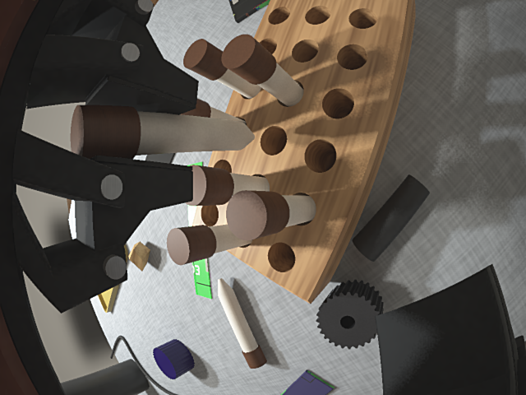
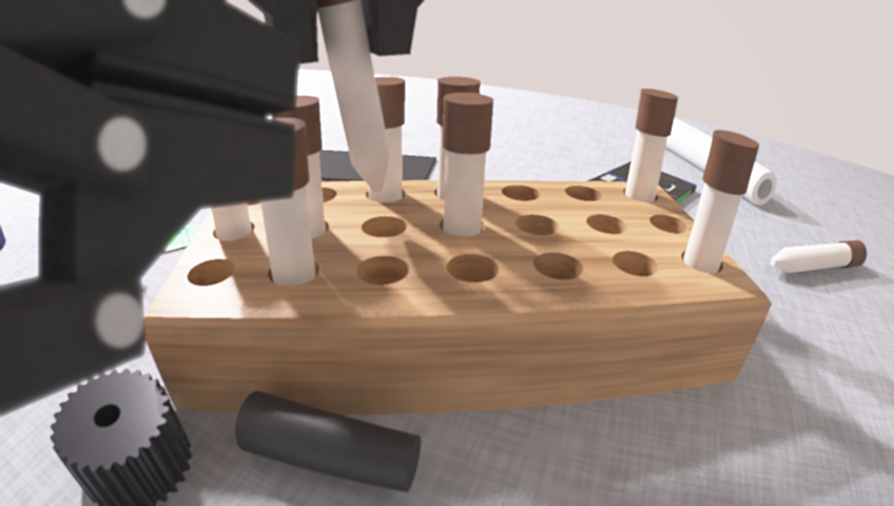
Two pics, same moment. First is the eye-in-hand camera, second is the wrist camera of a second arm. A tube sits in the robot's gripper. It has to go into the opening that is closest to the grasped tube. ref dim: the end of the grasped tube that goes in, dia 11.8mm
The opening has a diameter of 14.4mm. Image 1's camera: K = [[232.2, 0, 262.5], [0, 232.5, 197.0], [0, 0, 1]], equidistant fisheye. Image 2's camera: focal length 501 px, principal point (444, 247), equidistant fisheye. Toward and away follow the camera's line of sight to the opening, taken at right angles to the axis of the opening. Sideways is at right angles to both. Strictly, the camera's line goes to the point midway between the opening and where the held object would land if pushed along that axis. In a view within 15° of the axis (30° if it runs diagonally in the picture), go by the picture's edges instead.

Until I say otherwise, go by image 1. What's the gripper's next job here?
Tilt the tube's rear end 9 degrees up in the image and 5 degrees away from the camera, pivoting on its tip. Shift the tube 2 mm up in the image and 4 mm toward the camera. Then guide it straight in.
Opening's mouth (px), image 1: (273, 140)
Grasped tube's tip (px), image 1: (252, 137)
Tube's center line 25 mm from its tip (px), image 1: (213, 134)
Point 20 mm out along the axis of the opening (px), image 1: (248, 130)
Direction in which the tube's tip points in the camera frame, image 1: [0.51, -0.18, 0.84]
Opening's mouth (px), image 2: (384, 226)
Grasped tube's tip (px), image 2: (377, 190)
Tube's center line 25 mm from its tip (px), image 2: (361, 114)
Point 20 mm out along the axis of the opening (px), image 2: (382, 166)
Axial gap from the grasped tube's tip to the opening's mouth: 10 mm
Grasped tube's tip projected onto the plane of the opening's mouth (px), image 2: (378, 219)
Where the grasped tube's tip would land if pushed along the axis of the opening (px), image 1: (264, 141)
